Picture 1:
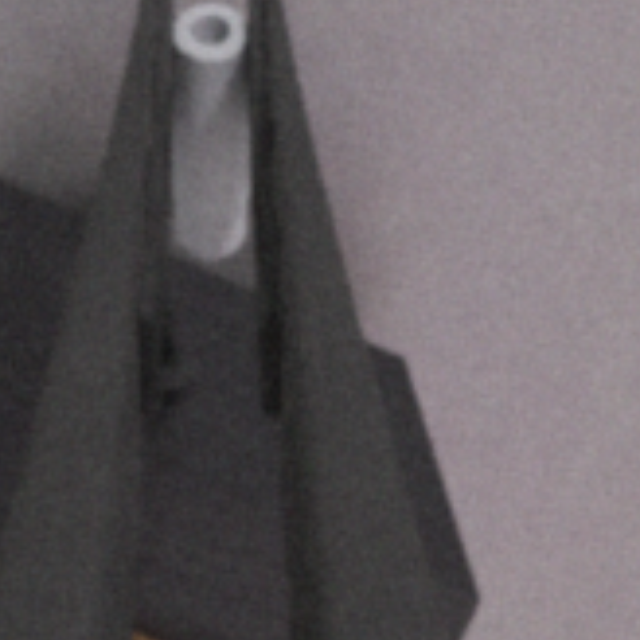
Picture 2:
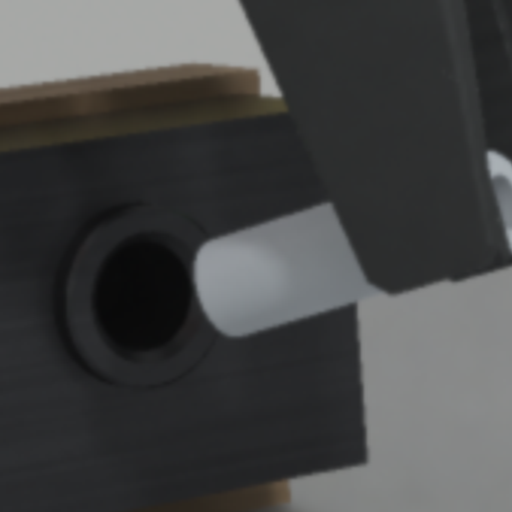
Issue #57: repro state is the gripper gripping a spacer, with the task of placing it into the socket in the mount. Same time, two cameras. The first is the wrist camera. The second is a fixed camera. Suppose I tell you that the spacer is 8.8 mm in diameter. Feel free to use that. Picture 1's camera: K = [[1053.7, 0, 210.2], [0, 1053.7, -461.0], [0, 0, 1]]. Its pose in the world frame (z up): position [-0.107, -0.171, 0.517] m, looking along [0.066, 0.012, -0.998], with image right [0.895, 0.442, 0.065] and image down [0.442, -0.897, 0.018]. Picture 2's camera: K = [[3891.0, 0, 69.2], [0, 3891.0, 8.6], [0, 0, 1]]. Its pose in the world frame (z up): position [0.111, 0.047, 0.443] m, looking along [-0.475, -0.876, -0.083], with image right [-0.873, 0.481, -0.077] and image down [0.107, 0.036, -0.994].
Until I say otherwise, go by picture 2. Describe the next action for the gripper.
Tilt the spacer's rear end 23° toward the bottom of the picture and 22° toward the viewer, pivoting on its tip. Move the spacer 2.1 mm toward the bottom of the picture and 2.2 mm away from the viewer. Then push it straight in.
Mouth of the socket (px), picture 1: [141, 324]
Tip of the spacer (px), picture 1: [210, 225]
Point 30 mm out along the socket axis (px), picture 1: [247, 107]
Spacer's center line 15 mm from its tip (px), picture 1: [210, 128]
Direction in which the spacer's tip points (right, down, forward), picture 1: [0.00, 0.96, 0.29]
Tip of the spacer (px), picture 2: [225, 288]
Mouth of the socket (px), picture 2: [149, 297]
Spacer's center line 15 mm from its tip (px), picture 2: [365, 245]
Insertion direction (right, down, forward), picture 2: [-0.48, -0.04, 0.88]
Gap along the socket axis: 16.3 mm
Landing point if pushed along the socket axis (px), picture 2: [133, 270]
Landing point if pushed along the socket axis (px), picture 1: [152, 345]

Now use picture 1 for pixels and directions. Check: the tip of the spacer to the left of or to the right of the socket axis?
Right

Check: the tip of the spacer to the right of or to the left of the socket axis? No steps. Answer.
Right
